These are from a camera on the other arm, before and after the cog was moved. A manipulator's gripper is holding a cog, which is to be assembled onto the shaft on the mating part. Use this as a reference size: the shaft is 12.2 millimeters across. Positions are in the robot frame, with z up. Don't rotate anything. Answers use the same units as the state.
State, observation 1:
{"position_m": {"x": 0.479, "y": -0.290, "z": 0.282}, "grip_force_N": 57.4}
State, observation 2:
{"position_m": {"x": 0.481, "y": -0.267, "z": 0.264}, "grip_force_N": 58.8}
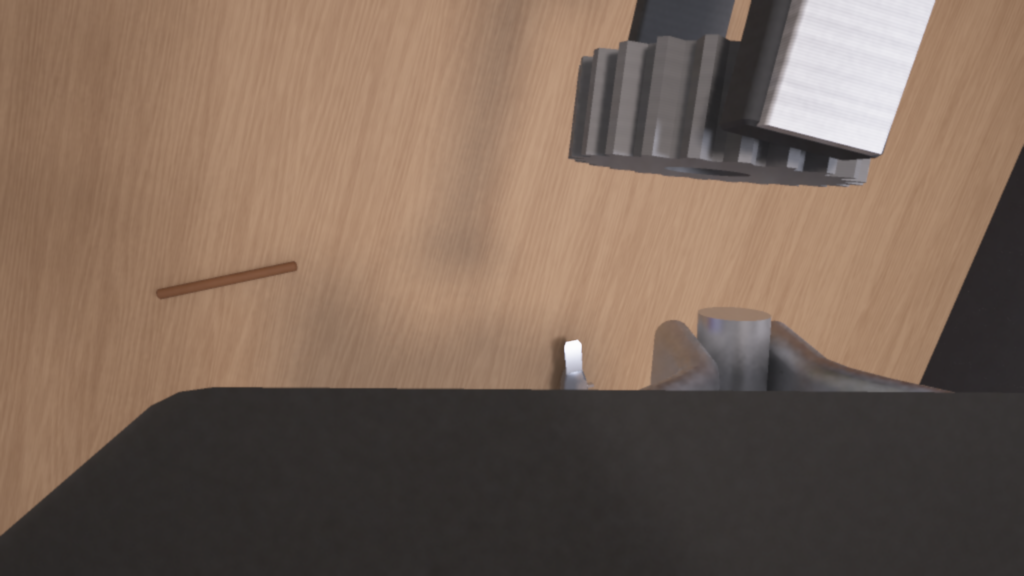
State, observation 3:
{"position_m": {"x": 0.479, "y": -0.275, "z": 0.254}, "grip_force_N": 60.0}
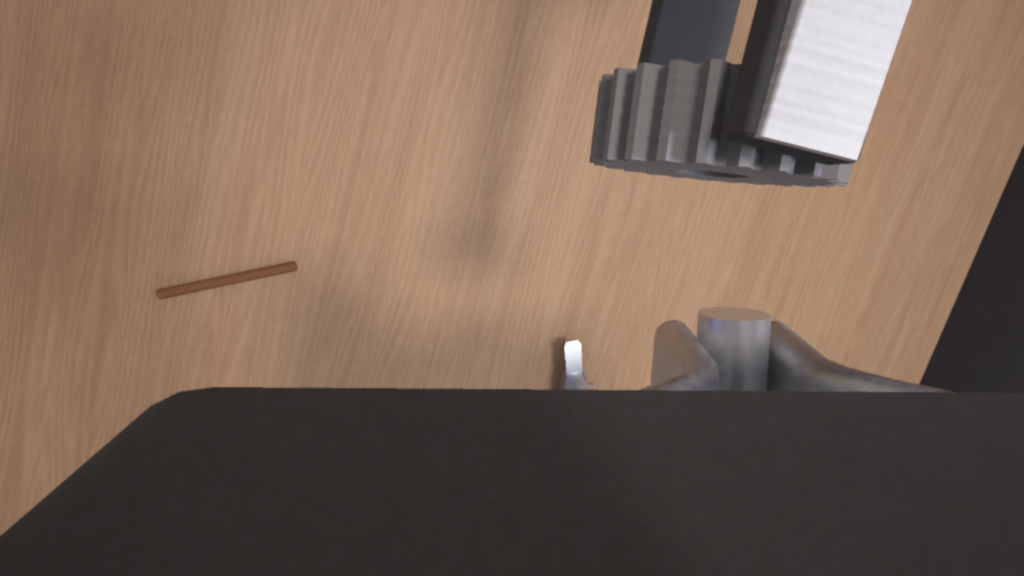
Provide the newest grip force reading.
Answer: 60.0 N
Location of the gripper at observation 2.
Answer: {"x": 0.481, "y": -0.267, "z": 0.264}
